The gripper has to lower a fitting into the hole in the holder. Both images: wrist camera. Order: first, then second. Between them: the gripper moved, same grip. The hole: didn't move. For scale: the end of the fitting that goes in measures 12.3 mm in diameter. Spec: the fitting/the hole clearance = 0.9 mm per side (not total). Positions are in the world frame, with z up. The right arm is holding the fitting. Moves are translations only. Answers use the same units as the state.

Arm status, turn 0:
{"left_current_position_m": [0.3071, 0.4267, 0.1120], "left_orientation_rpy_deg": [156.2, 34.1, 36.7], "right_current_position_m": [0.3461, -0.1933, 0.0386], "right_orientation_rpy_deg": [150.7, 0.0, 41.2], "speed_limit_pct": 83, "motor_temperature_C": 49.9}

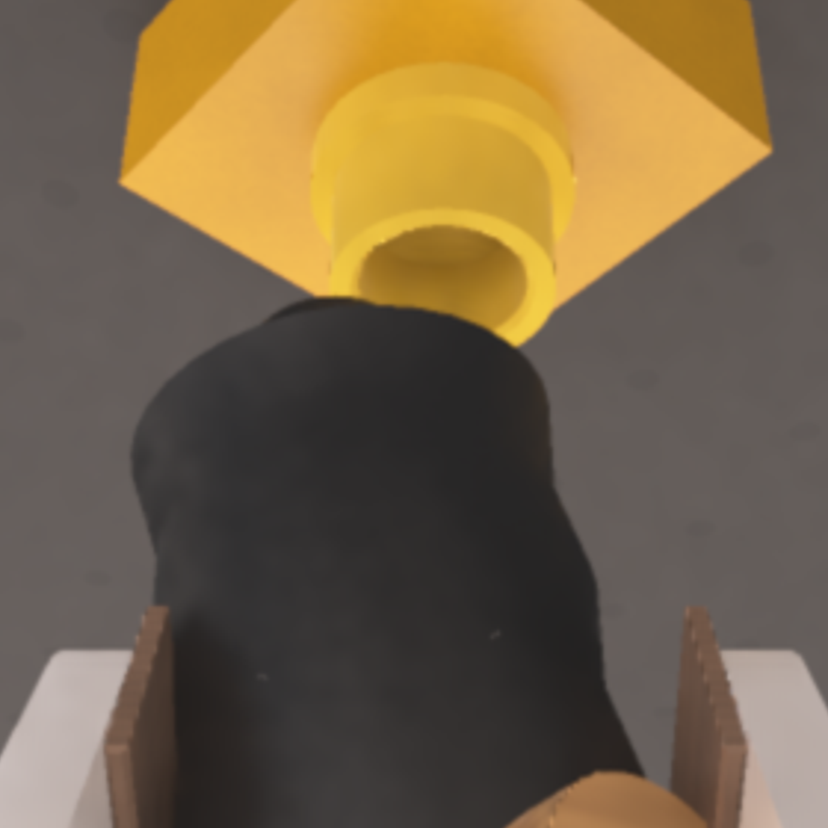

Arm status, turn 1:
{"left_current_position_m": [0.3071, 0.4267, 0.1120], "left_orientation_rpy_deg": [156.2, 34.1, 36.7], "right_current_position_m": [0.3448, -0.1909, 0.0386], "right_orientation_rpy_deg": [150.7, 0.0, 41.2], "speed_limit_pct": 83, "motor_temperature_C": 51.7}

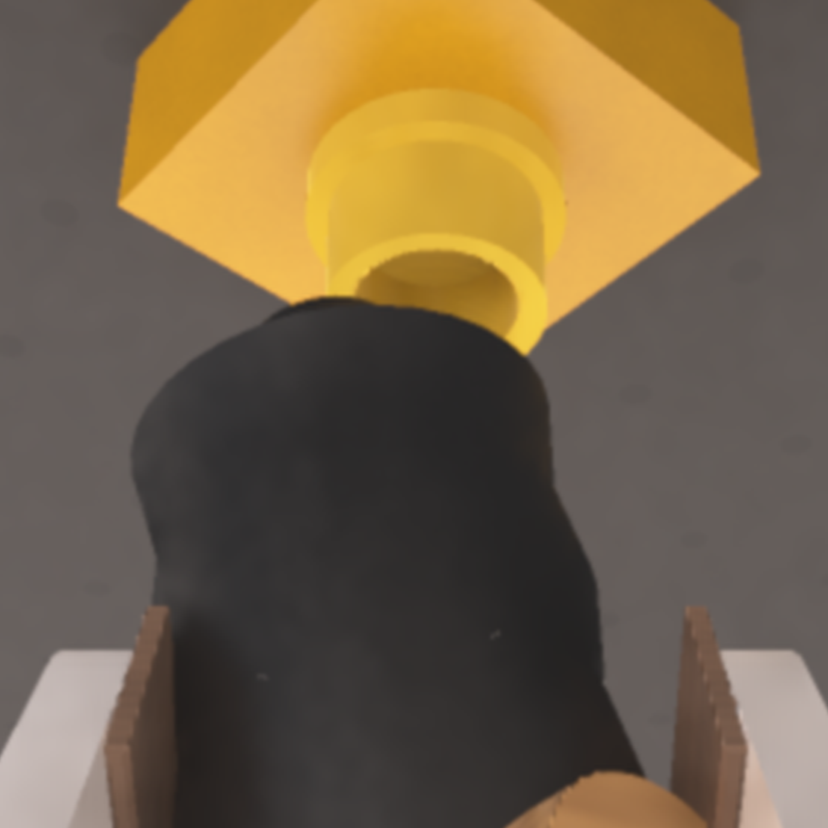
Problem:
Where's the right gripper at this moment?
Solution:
[0.3448, -0.1909, 0.0386]
